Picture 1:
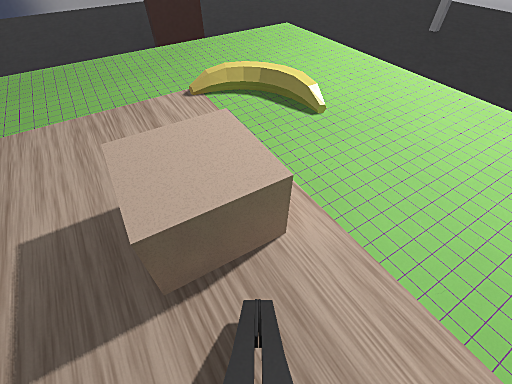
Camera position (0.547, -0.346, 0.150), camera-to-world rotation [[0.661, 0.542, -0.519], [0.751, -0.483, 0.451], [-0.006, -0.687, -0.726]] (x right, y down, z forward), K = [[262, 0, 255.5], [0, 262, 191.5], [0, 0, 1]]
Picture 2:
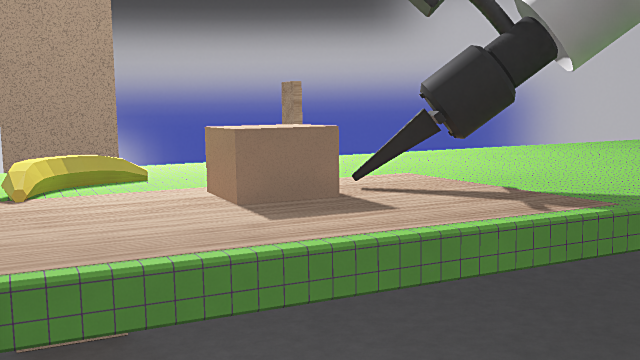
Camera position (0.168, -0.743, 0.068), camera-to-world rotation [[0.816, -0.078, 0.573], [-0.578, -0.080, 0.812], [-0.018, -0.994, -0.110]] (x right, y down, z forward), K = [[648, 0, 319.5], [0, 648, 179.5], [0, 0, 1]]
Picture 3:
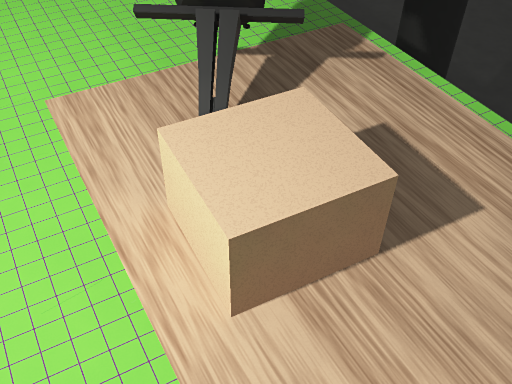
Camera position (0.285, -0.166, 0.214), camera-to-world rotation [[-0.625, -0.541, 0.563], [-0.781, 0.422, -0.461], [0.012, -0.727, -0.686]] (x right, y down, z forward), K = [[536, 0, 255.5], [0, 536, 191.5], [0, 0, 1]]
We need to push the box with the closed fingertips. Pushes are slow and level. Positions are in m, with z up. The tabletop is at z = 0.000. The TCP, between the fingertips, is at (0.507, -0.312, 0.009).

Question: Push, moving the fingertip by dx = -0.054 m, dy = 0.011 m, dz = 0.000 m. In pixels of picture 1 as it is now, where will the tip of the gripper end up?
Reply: (216, 229)

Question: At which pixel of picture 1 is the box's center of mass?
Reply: (198, 191)

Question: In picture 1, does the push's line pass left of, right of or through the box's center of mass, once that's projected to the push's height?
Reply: Through it

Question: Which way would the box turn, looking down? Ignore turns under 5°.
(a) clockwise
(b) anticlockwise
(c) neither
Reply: c

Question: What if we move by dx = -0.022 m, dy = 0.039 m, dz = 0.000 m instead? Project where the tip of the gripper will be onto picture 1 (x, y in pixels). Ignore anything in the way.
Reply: (280, 236)

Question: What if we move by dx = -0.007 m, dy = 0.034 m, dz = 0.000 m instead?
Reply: (292, 257)
